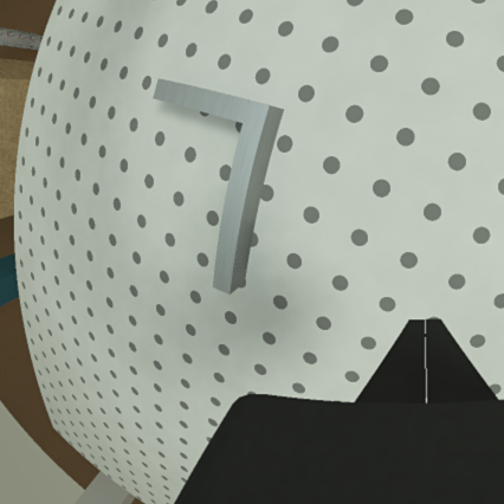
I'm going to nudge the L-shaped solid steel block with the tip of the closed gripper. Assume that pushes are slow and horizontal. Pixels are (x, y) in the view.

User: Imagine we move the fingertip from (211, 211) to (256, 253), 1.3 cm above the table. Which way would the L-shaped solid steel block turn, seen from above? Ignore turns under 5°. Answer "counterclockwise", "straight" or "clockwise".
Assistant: counterclockwise
